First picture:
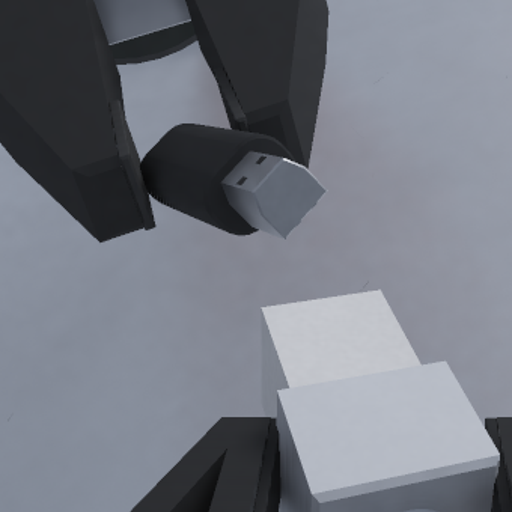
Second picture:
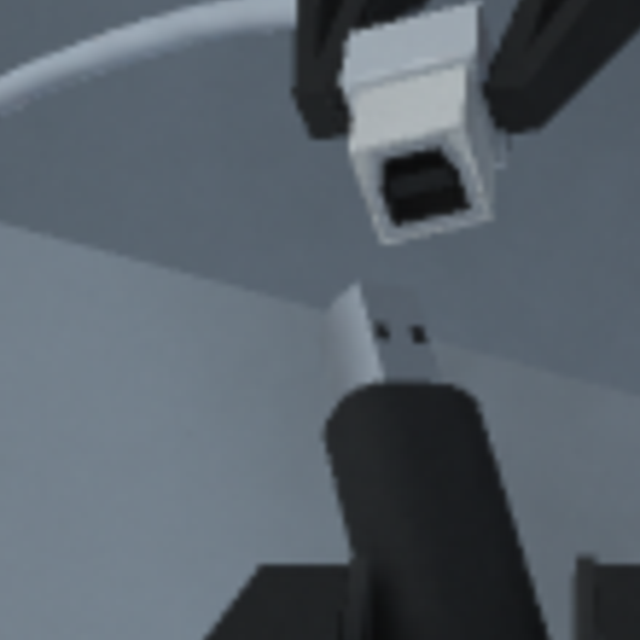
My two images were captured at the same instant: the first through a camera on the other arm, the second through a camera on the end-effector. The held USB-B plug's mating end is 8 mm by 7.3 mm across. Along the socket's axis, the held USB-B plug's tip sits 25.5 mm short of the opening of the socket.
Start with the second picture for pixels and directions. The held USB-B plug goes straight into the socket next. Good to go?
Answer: No. Tilt the held USB-B plug's rear end 17.2 deg left and 16.2 deg to the near side, pivoting on its leading end. Roll it 38.5 deg counterclockwise, as seen from its rear end. Move the held USB-B plug 3.4 mm right and 1.4 mm to the far side. Then guide it straight in.
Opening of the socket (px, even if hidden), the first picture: (320, 345)
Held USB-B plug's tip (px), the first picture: (288, 195)
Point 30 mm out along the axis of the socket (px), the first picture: (259, 198)
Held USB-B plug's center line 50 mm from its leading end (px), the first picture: (173, 162)
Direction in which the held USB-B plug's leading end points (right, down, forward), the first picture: [0.46, 0.01, -0.89]
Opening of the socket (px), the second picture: (421, 186)
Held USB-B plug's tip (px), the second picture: (371, 309)
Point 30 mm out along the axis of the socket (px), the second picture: (405, 355)
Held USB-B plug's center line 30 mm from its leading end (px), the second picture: (448, 593)
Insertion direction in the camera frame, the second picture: [0.00, -0.65, 0.76]
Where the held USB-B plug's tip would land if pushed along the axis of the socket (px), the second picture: (388, 169)
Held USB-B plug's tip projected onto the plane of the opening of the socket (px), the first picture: (346, 320)
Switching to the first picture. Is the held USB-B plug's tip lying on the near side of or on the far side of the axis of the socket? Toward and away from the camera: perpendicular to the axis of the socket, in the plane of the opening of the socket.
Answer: Near side
